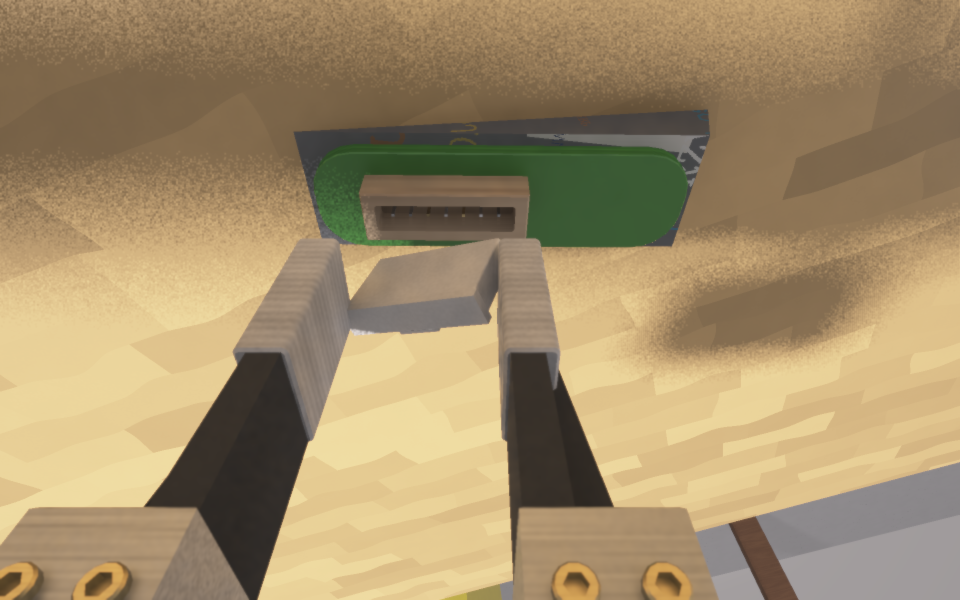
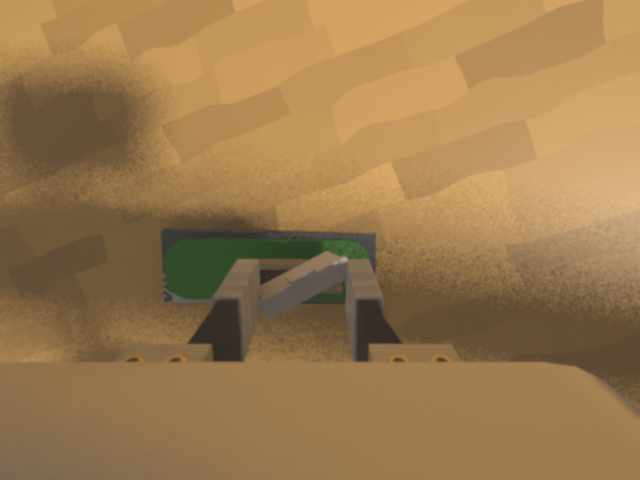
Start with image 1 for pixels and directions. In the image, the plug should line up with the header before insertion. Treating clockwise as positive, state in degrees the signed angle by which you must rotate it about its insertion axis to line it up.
+25°

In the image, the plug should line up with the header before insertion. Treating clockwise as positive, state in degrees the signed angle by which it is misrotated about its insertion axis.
-25°

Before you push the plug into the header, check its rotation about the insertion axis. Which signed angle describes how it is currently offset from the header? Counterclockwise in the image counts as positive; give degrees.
+25°

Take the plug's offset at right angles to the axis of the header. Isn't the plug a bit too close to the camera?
No

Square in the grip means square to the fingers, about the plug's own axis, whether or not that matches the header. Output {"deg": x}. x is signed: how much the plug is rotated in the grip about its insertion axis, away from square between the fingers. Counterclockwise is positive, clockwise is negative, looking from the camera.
{"deg": 24}

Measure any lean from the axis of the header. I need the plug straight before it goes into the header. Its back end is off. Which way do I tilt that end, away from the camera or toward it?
Toward the camera.

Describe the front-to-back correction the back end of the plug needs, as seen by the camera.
Leaning toward the camera

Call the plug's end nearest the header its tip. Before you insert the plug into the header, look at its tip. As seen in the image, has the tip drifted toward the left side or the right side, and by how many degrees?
The right side, 18 degrees

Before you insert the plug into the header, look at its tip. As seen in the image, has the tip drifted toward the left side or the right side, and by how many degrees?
The right side, 18 degrees

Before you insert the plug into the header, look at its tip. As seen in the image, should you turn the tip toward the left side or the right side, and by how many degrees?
The left side, 18 degrees
